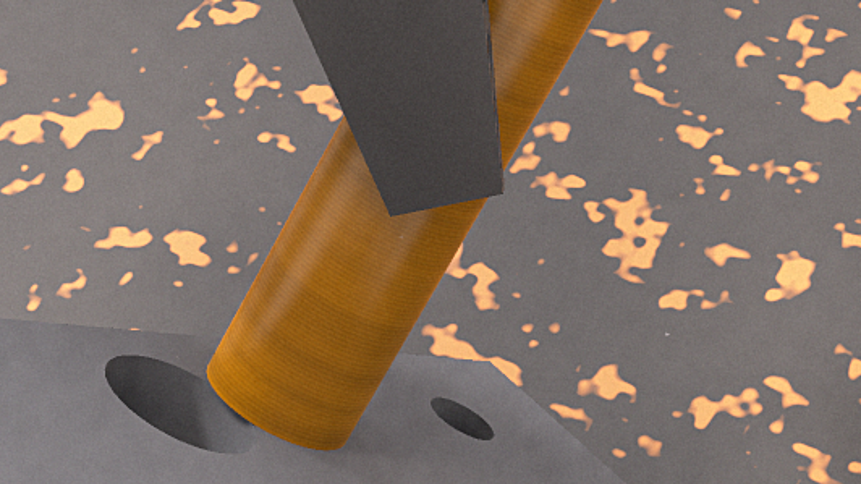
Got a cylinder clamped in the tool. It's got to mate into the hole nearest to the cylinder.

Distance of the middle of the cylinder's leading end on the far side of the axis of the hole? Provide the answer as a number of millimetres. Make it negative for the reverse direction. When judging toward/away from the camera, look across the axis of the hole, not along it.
16.4
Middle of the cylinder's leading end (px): [277, 403]
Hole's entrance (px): [181, 403]
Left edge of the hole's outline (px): [107, 362]
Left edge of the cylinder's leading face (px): [208, 365]
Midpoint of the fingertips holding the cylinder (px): [452, 171]
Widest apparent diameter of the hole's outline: 169 px
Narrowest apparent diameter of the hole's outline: 65 px
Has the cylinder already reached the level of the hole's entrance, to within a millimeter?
Yes
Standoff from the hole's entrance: 0.1 mm
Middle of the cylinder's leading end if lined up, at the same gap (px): [182, 402]
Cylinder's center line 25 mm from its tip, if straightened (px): [361, 254]
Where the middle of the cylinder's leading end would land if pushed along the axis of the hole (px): [276, 404]
